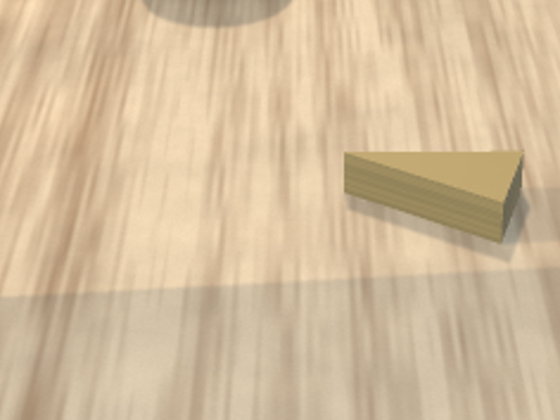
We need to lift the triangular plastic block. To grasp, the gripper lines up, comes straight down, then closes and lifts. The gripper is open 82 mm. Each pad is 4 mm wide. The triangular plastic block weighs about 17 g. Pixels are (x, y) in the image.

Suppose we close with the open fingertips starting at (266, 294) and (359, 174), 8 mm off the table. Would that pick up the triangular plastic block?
No.
